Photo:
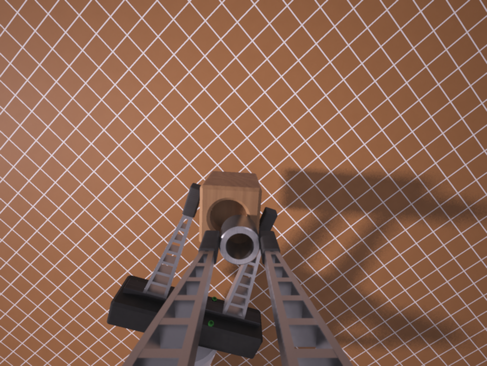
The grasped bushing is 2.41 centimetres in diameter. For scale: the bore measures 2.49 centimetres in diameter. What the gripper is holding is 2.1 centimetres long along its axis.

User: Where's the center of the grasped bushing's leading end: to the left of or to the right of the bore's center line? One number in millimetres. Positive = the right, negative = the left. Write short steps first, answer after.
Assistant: Leading end at (238, 231), bore at (228, 218)
Gap along the axis ≈ 0.6 mm
Pushed straight in, it lands at (238, 231)
Its miss has a component of 11.5 px to the right
Scale that way ≈ 1.51 px/mm
Offset = 11.5 / 1.51 = 7.6 mm
Answer: +7.6
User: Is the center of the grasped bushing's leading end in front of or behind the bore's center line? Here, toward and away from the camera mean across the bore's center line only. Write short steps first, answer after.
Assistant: Leading end at (238, 231), bore at (228, 218)
Gap along the axis ≈ 0.6 mm
Pushed straight in, it lands at (238, 231)
Its miss has a component of 12.0 px away from the viewer
Scale that way ≈ 1.41 px/mm
Offset = 12.0 / 1.41 = 8.5 mm
Answer: behind
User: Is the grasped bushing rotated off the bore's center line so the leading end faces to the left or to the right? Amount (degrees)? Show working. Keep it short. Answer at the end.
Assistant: Leading end at (238, 231)
20 mm back along its center line: (239, 245)
If it were straight, that would be at (238, 246)
The difference has a component of 1.1 px to the right
At about 1.72 px/mm, that's 1.1 / 1.72 = 0.6 mm
Its back end leans asin(0.6 / 20) = 2° that way, so its leading end points to the left
Answer: 2° left
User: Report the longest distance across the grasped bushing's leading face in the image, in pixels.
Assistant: 36
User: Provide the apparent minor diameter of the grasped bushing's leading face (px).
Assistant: 34
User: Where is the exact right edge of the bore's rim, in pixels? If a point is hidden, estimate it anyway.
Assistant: (247, 220)
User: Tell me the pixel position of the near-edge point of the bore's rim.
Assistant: (229, 200)
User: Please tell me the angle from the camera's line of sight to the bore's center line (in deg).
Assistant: 22
